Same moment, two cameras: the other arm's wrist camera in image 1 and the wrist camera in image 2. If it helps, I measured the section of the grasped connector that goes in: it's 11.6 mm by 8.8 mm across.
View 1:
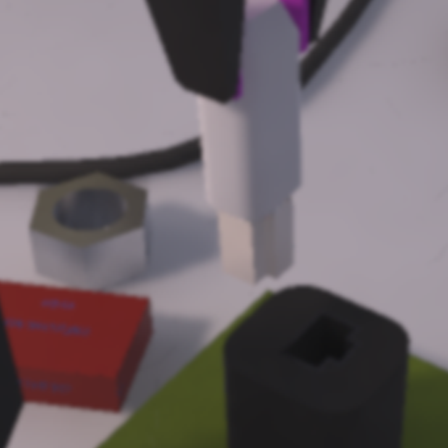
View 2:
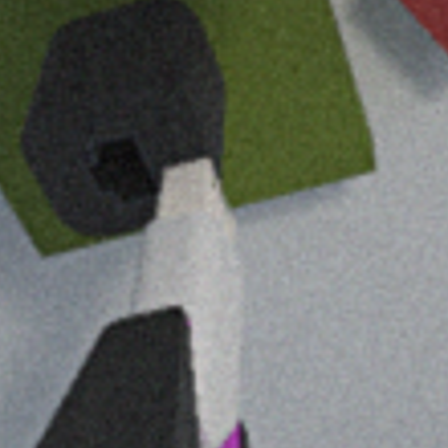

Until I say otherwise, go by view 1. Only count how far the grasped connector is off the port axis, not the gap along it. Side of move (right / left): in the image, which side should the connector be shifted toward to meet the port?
Right
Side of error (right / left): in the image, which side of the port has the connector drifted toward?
Left
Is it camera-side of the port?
No.
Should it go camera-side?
Yes.
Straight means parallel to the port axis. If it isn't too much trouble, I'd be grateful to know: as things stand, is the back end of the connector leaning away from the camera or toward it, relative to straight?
Toward
